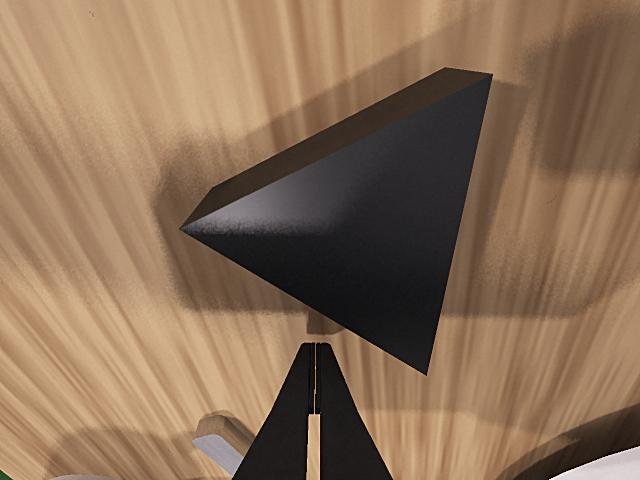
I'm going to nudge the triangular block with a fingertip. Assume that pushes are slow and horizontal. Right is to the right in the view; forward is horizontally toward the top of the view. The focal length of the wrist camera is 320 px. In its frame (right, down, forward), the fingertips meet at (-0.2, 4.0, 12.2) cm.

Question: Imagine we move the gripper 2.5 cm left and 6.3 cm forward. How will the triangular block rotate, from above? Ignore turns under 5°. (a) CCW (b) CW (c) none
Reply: b
